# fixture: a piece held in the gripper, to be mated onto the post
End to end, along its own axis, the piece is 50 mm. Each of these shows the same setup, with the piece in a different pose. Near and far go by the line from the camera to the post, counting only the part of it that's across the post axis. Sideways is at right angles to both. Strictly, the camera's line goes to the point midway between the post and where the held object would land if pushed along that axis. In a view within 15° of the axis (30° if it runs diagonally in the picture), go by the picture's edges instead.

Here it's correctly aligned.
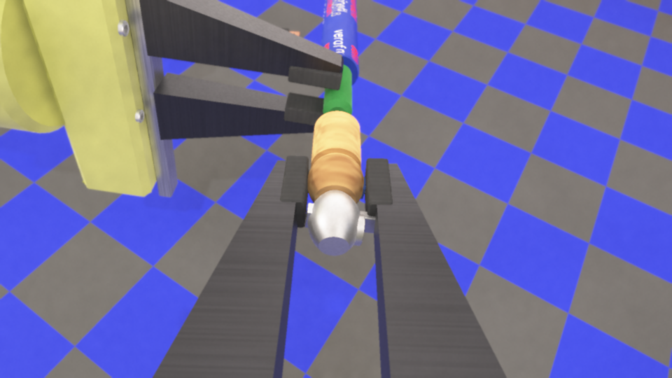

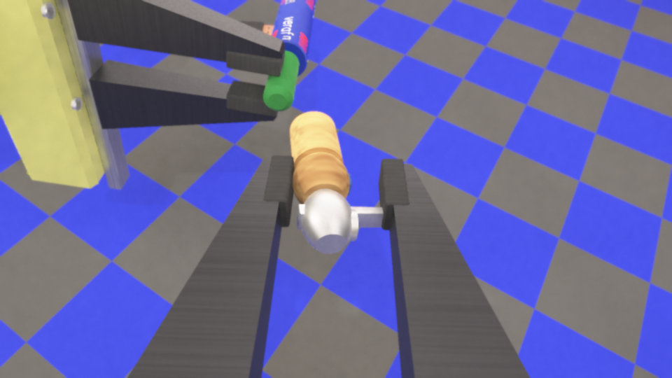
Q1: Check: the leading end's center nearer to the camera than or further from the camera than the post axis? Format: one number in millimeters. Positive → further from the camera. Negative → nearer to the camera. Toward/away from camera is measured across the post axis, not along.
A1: 3.6
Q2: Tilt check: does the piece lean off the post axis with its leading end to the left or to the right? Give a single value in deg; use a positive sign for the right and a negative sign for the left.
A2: -8
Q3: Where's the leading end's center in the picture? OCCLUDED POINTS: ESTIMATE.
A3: (312, 130)
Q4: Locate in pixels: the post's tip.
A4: (277, 101)
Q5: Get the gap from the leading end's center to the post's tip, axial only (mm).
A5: 8.0 mm

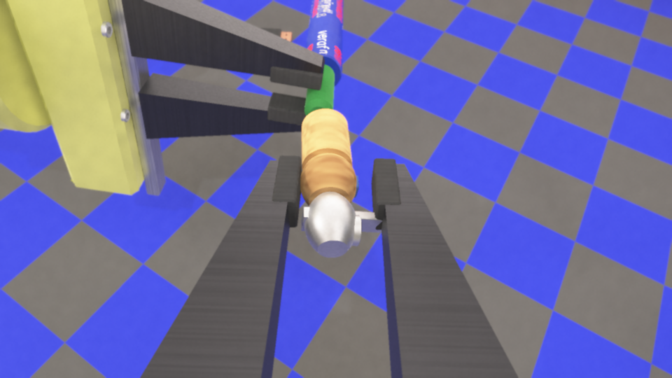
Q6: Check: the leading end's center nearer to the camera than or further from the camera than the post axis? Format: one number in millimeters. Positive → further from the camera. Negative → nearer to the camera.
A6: -2.9
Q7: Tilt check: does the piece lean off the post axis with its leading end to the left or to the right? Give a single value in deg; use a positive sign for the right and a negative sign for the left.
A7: -5
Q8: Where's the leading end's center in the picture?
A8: (324, 126)
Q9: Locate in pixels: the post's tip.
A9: (318, 114)
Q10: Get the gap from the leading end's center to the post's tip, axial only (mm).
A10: 11.4 mm

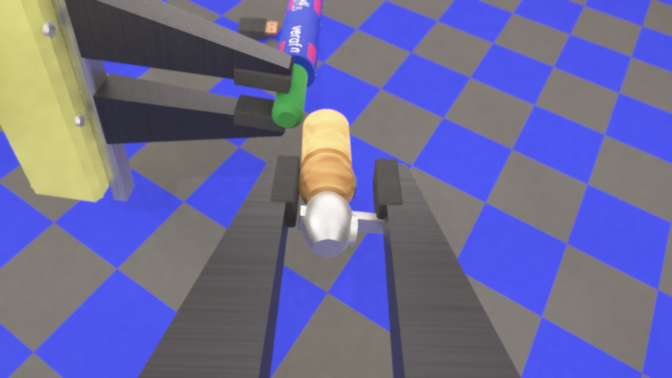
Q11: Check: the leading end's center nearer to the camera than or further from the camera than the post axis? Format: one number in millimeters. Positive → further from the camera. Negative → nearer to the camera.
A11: 0.9
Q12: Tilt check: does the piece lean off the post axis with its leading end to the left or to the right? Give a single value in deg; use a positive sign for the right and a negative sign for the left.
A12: -3
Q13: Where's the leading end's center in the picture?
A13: (325, 127)
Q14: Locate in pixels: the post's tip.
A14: (286, 119)
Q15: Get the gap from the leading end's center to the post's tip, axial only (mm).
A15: 0.5 mm

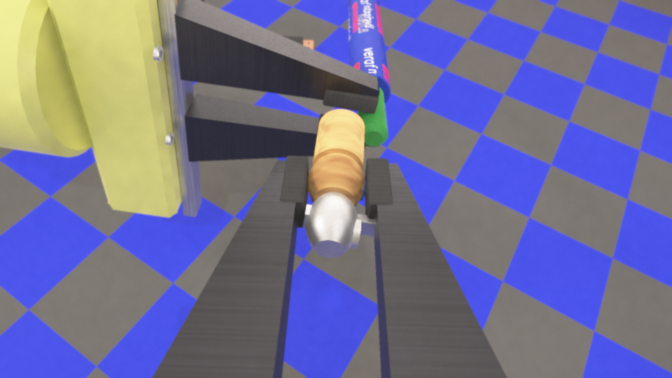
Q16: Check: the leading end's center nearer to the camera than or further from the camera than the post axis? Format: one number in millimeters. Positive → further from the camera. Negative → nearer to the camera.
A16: -5.9
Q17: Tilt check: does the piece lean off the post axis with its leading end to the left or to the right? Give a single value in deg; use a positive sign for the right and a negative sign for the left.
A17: 3
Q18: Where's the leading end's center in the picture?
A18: (341, 127)
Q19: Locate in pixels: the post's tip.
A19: (373, 138)
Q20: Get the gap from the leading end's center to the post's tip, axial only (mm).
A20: 0.7 mm

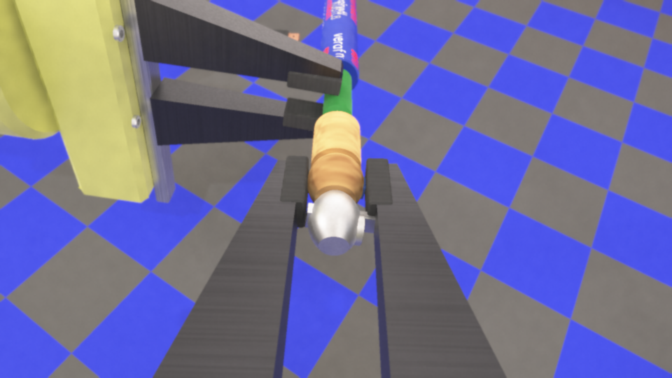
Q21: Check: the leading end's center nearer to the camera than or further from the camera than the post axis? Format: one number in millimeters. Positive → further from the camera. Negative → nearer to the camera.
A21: 0.0
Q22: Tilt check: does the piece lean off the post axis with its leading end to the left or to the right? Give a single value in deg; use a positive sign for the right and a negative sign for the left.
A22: 0
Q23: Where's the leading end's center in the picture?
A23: (337, 129)
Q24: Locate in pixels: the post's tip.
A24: (337, 120)
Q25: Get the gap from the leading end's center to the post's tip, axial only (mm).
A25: 5.4 mm

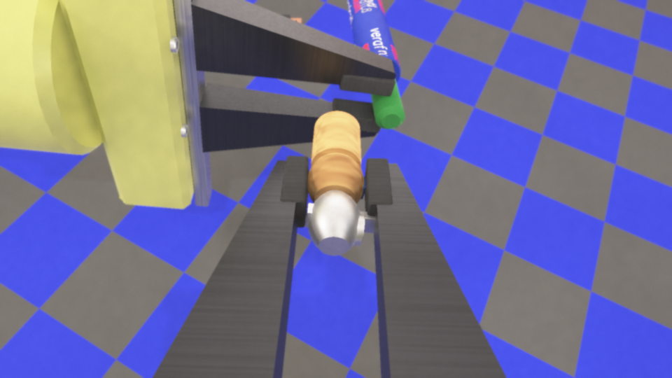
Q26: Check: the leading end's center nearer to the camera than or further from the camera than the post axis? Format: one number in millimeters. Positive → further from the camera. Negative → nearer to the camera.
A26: -4.7
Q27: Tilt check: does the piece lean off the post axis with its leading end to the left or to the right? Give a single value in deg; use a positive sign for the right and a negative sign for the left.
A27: 4
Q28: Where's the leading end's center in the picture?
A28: (337, 129)
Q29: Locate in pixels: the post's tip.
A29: (391, 121)
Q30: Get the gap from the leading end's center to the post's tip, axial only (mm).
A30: 5.0 mm

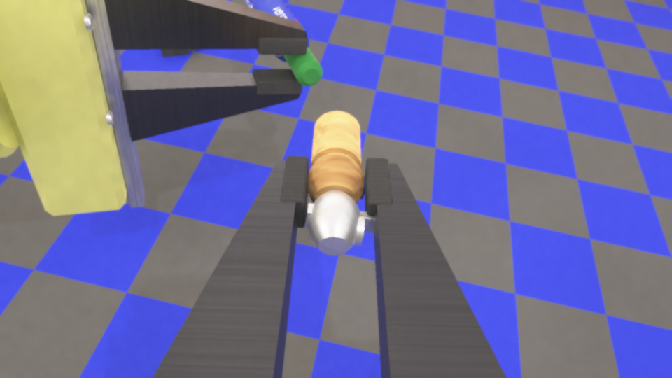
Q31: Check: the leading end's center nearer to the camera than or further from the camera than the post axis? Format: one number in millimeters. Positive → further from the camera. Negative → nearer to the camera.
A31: 3.9
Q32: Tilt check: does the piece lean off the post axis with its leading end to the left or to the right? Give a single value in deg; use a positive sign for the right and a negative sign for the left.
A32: 19
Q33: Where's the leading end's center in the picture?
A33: (337, 129)
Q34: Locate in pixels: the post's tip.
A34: (311, 76)
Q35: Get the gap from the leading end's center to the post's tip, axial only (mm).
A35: 30.3 mm
